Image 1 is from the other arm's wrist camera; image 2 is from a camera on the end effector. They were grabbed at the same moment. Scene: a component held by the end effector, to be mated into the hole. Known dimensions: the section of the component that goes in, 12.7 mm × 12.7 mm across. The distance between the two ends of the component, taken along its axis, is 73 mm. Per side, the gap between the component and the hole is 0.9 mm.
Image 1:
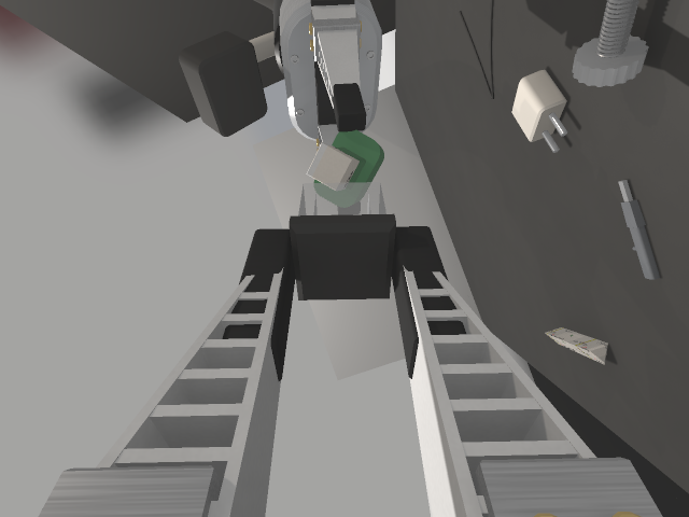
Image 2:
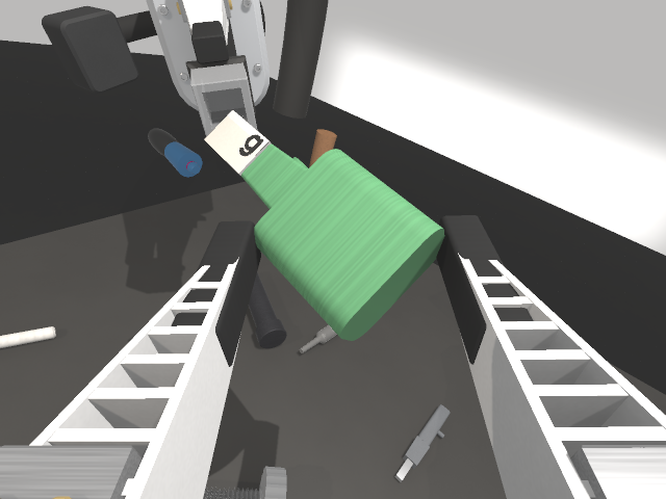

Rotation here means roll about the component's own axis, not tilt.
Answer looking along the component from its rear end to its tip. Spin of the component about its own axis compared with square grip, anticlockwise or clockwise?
anticlockwise
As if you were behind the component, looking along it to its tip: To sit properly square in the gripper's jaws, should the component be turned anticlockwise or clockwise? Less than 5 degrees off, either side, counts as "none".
clockwise
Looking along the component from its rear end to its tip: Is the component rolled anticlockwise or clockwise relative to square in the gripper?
anticlockwise
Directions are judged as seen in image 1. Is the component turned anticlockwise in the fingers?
no
